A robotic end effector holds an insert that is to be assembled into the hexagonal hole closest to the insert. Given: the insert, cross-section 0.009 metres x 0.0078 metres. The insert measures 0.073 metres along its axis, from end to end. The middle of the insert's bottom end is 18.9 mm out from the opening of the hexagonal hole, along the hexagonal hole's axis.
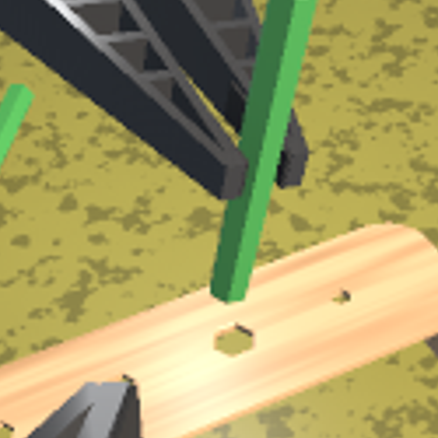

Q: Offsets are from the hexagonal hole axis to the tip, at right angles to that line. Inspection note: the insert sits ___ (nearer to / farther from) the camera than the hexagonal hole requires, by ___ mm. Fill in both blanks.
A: Nearer to, 3.2 mm
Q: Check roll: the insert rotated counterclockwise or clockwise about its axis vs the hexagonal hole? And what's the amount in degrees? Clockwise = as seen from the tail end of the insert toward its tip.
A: Unclear from this view: probably between 17.0° clockwise and 12.0° counterclockwise. I'd look again from closer, or from another side.
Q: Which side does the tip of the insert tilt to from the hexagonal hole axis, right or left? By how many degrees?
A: left, 14.4°
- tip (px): [227, 290]
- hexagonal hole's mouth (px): [233, 339]
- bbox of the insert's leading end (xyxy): [209, 277, 245, 304]
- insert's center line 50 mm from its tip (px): [270, 96]
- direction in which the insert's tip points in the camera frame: [-0.23, 0.61, 0.76]
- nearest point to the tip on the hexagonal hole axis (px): [225, 280]
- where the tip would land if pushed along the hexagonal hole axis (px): [235, 349]
